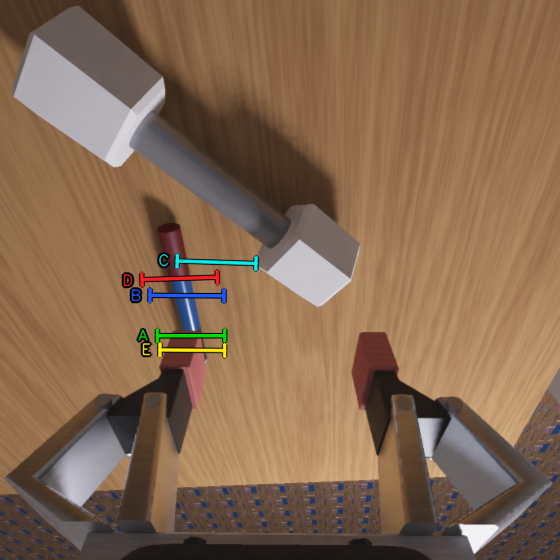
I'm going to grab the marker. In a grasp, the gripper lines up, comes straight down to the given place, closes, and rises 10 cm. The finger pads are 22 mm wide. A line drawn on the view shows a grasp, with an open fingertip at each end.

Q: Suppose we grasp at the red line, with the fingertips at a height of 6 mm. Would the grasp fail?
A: No
